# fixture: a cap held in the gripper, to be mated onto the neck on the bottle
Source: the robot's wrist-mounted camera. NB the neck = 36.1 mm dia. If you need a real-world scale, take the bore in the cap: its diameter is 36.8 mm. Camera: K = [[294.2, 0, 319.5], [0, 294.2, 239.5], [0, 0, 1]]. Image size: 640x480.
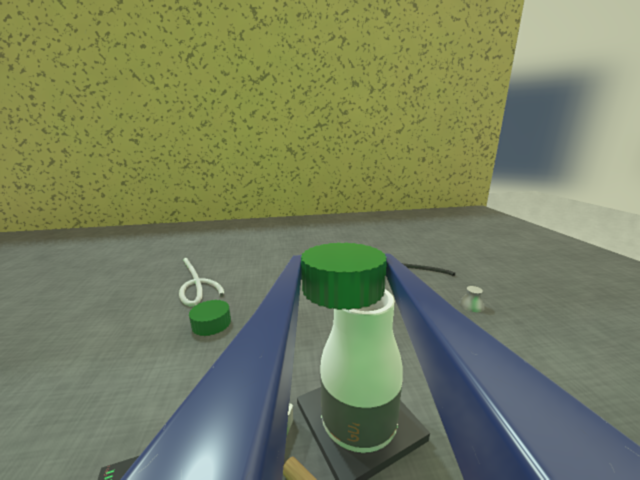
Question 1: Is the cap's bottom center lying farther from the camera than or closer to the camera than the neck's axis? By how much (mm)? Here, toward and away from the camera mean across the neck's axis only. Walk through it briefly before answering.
Bottom at x=343, y=289, neck at x=363, y=297
Gap along the axis ≈ 18.6 mm
Pushed straight on, it lands at x=342, y=319
Its miss has a component of 23.5 px closer to the camera
Scale that way ≈ 0.99 px/mm
Offset = 23.5 / 0.99 = 23.7 mm
Final answer: 23.7 mm closer
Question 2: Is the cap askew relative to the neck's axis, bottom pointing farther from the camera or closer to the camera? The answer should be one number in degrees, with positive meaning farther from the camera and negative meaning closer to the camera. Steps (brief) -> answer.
If it were straight, the cap would be seen about 60° from end-on
It's seen about 64° from end-on
Its top leans 64 - 60 = 4° farther from the camera, so its bottom points closer to the camera
Final answer: -4
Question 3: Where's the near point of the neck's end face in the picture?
x=364, y=313
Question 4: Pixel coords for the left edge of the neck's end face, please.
x=335, y=295
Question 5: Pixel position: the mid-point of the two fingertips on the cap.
x=341, y=258
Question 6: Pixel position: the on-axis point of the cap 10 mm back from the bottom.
x=343, y=270
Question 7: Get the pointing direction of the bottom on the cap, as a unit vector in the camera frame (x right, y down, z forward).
[0.02, 0.96, 0.29]
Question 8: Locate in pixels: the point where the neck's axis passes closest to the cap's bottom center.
x=364, y=269
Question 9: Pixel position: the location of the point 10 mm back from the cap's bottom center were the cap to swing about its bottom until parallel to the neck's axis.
x=343, y=271
